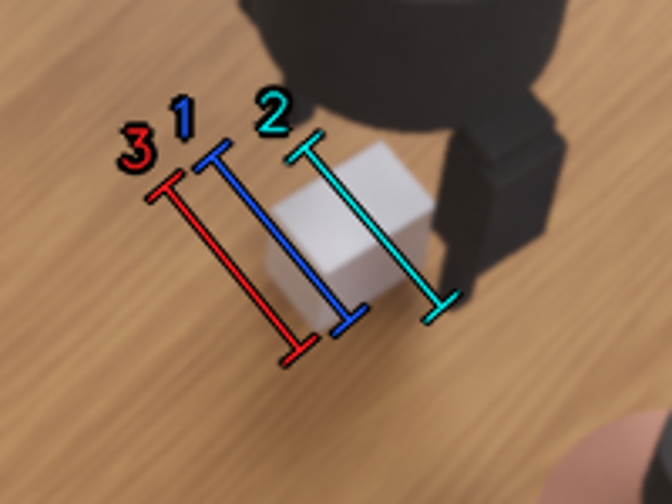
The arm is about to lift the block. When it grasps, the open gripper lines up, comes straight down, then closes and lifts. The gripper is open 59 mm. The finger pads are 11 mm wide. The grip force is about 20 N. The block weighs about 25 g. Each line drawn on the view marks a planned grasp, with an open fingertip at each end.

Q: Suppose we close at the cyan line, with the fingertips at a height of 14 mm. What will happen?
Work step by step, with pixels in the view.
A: Open fingertips: (304, 147) and (441, 307)
Way in: clear.
The fingers overlap it by 19 mm from their tips.
Width at the pads: 22 mm
Once gripped, the pads press on it head-on.
Weight: about 25 g
Center of mass: (349, 237), 8 mm horizontally from the middle of where it's gripped
The pads can hold that.
Answer: It's held firmly, and lifts cleanly.
